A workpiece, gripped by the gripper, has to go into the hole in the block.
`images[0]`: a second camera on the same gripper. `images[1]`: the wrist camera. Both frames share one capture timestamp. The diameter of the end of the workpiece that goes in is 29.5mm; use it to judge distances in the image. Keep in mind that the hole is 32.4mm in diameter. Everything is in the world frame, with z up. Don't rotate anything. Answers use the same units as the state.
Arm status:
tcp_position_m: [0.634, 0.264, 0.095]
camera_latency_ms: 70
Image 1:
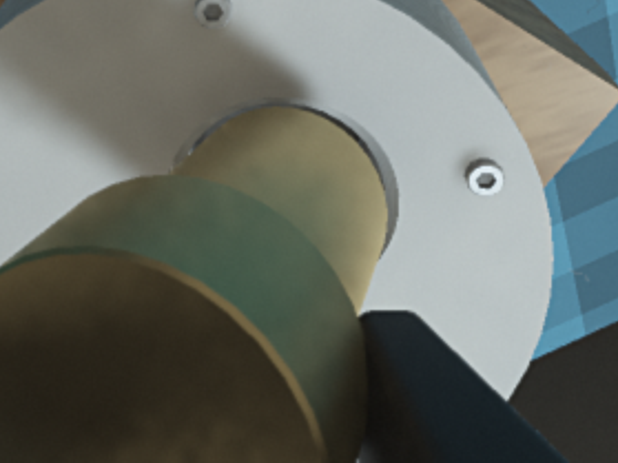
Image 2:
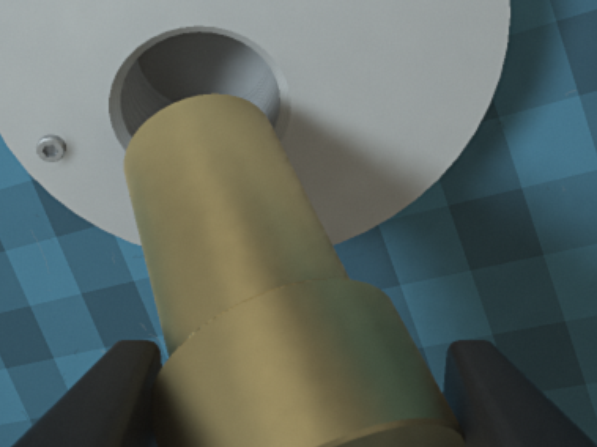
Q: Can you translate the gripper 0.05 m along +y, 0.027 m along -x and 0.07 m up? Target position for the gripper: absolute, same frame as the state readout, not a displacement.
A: [0.607, 0.314, 0.165]
